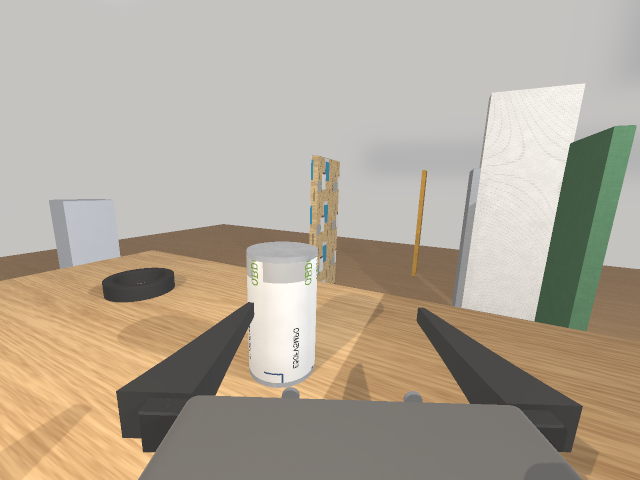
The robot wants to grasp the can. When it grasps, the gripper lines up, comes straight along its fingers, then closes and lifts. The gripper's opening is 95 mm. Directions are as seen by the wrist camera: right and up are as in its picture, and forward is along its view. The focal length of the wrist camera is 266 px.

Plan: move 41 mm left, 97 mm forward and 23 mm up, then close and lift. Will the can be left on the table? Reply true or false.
false
